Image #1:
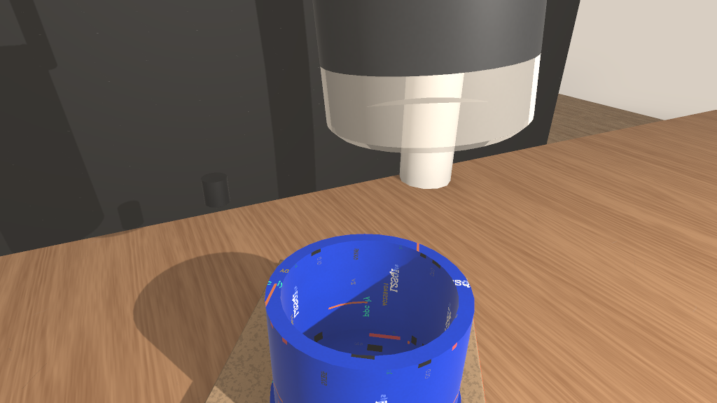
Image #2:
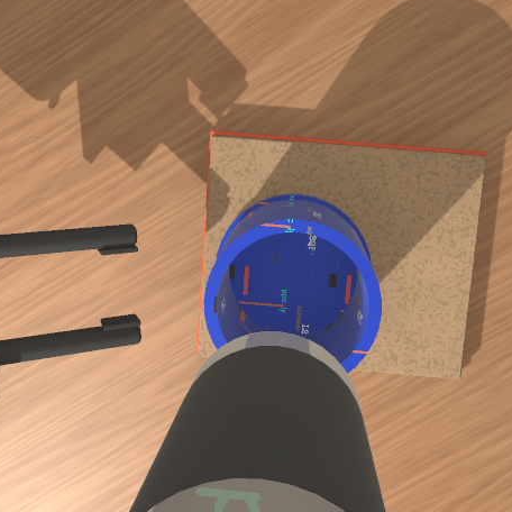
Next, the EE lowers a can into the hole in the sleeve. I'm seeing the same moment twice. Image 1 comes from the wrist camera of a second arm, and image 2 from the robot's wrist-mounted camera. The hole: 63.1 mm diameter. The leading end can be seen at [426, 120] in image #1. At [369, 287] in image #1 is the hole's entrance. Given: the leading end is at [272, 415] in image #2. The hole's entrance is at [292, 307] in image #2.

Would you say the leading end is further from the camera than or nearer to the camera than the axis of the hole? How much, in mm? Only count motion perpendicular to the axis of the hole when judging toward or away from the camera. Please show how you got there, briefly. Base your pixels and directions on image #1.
Image #1: leading end at [426, 120], hole at [369, 287]
Image #2: leading end at [272, 415], hole at [292, 307]
Let g be the gap along the axis, d the offset away from image #1's camera, and s the offset to the right in image #1
s ≈ 14.2 mm
In image #1 it looks 46.2 mm out along the axis: 0.78 g + 0.62 d - 0.04 s = 46.2
In image #2 it looks -5.5 mm across the axis (right is positive): 1.0 d - 0.03 s = -5.5
Solving: g = 64.0 mm, d = -5.1 mm
So: Nearer, 5.1 mm

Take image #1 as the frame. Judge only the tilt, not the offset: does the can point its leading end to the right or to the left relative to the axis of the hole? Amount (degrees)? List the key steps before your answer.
Leading end at [426, 120]
20 mm back along its center line: [425, 44]
If it were straight, that would be at [433, 44]
The difference has a component of 7.8 px to the left
At about 3.94 px/mm, that's 7.8 / 3.94 = 2.0 mm
Its tail end leans asin(2.0 / 20) = 6° that way, so its leading end points to the right
So: Right, 6 degrees
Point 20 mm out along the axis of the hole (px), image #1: [371, 240]
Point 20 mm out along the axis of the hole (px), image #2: [291, 324]
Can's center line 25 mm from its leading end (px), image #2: [268, 452]
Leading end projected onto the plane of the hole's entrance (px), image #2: [278, 339]
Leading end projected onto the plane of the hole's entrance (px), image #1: [409, 300]
